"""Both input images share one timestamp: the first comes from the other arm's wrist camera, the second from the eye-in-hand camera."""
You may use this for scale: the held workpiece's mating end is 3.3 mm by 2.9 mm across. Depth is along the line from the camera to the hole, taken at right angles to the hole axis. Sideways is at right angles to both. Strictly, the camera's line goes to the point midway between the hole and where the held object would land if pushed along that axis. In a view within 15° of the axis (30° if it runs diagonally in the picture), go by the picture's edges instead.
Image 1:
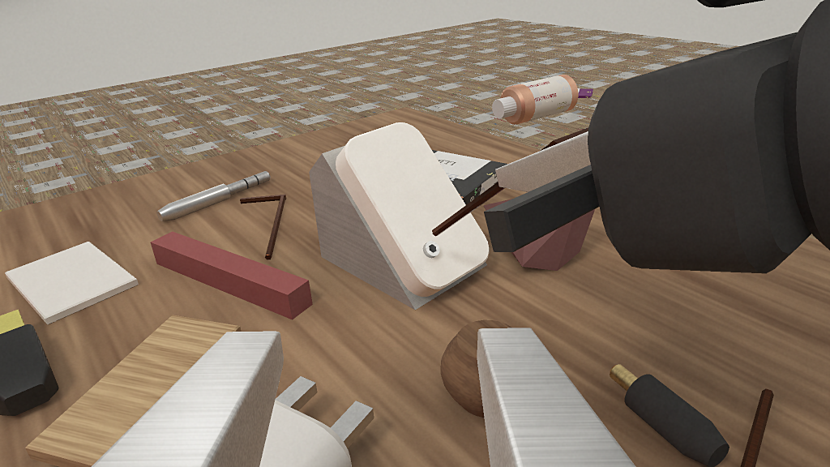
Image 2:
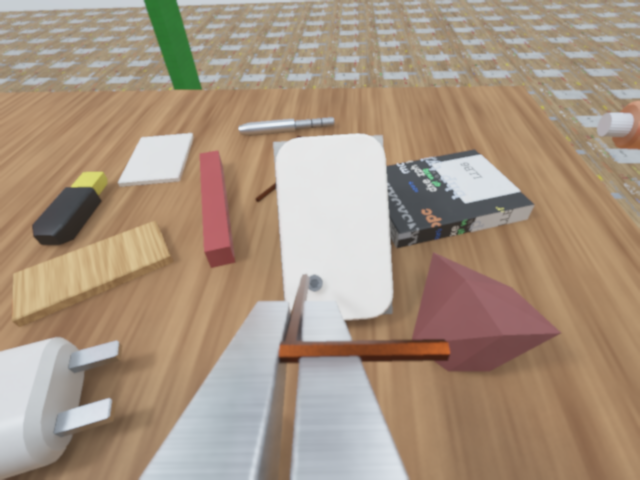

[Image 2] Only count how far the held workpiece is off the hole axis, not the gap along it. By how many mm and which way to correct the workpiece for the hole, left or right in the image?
3.3 mm right
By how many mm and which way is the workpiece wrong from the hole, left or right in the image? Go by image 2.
3.3 mm left
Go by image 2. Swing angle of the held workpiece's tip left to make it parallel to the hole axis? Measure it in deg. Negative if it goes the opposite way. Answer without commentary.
0
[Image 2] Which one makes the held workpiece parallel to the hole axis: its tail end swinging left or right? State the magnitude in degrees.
0°
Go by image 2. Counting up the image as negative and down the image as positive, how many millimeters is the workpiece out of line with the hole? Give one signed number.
-3.9 mm
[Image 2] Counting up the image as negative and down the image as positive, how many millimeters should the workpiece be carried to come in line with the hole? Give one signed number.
+3.9 mm
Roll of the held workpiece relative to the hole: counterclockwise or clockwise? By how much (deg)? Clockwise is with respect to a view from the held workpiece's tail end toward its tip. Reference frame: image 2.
Unclear from this view: probably between 9° clockwise and 19° counterclockwise. I'd look again from closer, or from another side.
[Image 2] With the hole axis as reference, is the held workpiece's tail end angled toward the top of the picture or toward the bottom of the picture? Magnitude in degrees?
1° down
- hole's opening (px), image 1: [432, 248]
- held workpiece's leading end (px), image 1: [435, 232]
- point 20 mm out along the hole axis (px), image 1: [458, 229]
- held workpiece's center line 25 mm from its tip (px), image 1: [471, 206]
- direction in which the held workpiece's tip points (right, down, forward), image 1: [-0.49, 0.37, 0.79]
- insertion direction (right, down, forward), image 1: [-0.48, 0.39, 0.79]
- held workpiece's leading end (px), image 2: [305, 277]
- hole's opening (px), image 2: [314, 283]
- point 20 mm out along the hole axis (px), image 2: [313, 293]
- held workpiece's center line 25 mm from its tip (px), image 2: [302, 292]
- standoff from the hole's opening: 10.4 mm
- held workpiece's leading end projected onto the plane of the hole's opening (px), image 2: [305, 273]
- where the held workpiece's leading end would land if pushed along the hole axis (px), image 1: [422, 242]
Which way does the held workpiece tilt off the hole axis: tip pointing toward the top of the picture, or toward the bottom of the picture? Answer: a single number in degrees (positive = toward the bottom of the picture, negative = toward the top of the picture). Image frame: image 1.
-1
